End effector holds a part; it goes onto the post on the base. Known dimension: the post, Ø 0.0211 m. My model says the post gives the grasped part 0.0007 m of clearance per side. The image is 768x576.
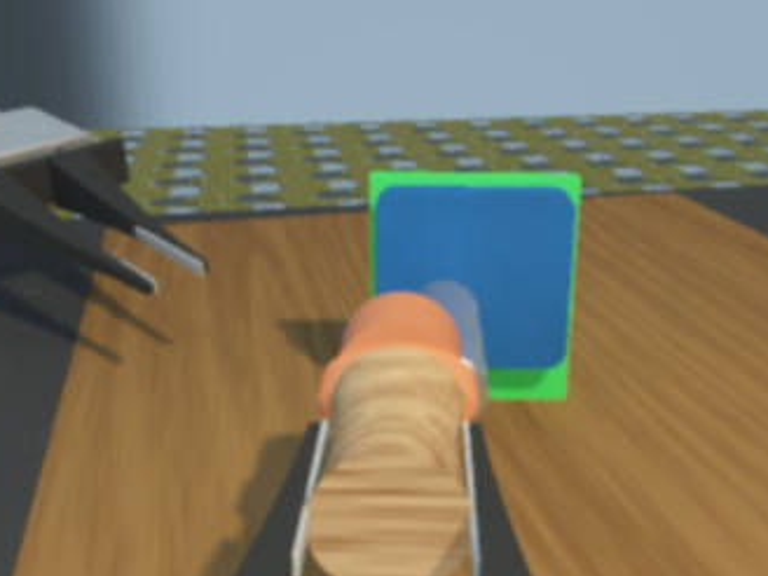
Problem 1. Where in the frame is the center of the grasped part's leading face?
(401, 346)
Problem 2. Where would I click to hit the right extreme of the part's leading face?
(459, 346)
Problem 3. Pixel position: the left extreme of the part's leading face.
(342, 345)
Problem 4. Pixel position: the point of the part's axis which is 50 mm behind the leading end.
(393, 458)
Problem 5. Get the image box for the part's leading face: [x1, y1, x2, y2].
[343, 292, 459, 398]
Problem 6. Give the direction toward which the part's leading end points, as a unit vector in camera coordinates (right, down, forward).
[0.01, -0.32, 0.95]
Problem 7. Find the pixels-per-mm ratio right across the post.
4.0
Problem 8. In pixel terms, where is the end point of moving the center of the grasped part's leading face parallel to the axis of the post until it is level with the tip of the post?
(401, 345)
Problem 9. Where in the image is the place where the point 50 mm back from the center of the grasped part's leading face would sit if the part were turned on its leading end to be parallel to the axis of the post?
(393, 458)
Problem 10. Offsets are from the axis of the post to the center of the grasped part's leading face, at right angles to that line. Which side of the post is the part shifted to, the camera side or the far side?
The camera side, 14.6 mm.
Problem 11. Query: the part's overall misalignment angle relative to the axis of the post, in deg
0°
